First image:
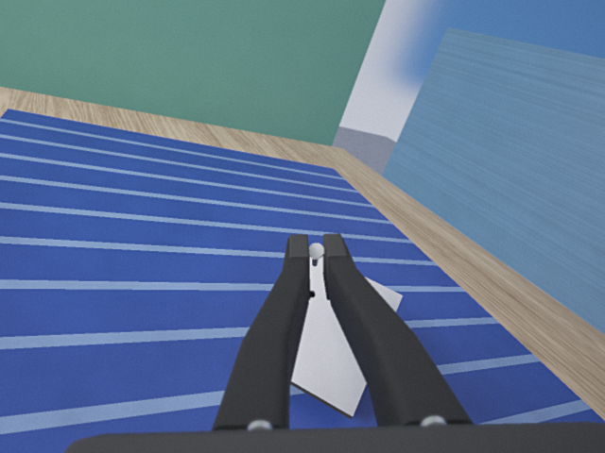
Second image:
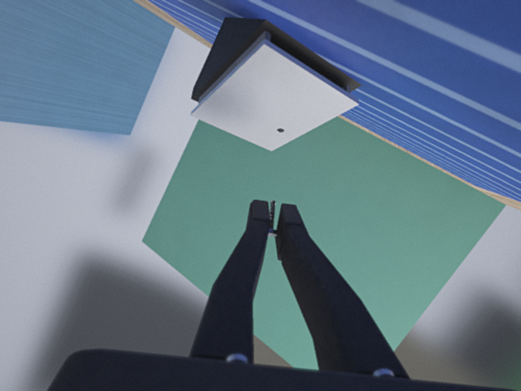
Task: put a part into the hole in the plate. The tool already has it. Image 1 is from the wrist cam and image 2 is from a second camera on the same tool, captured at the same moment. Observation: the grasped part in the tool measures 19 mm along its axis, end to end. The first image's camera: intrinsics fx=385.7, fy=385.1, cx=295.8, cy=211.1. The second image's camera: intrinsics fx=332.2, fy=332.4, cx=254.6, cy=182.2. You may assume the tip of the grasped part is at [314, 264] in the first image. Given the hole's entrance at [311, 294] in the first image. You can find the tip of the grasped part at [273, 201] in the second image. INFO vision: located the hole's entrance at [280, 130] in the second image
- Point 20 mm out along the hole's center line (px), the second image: [278, 160]
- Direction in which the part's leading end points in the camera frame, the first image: [0.01, 0.45, 0.89]

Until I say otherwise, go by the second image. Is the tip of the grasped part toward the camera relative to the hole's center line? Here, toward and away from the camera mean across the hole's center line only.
No

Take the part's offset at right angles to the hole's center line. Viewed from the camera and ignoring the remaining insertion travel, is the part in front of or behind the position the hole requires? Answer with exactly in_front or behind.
behind
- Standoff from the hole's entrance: 43 mm
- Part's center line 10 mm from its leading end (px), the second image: [271, 218]
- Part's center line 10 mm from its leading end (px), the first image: [315, 257]

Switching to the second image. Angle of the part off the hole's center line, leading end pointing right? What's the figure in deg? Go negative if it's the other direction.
0

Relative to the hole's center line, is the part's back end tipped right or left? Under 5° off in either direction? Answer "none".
none
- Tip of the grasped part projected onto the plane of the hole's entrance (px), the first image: [312, 287]
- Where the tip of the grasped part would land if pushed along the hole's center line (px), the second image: [278, 133]
